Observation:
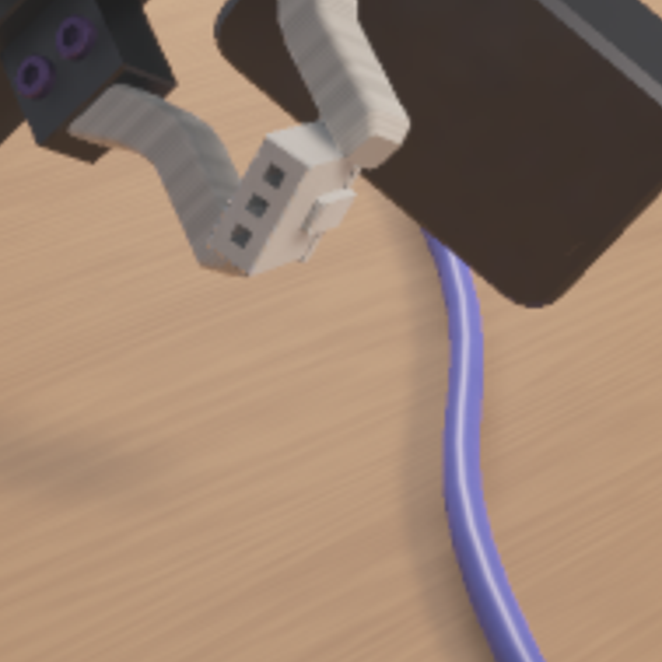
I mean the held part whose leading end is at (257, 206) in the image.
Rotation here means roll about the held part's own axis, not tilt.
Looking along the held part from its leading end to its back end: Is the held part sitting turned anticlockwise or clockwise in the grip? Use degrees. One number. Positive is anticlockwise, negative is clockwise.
18
